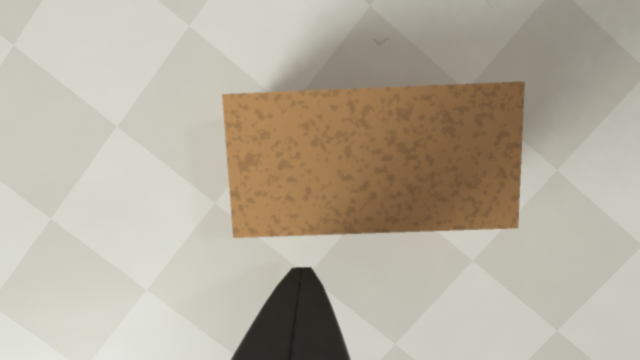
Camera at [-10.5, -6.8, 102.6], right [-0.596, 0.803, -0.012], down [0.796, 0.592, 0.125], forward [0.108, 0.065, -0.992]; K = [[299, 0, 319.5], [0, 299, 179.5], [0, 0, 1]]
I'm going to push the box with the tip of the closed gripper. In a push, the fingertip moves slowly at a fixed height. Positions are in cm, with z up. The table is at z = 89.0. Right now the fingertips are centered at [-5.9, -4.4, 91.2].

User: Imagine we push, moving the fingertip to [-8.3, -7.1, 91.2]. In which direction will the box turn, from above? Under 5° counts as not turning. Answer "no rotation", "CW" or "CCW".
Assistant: CW

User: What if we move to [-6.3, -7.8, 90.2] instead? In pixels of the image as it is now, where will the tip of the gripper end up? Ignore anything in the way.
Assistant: [244, 206]

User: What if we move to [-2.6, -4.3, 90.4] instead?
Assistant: [260, 321]

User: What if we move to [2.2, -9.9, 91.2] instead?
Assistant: [82, 342]

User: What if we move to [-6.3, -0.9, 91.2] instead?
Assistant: [378, 313]

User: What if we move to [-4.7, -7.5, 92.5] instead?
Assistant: [208, 262]
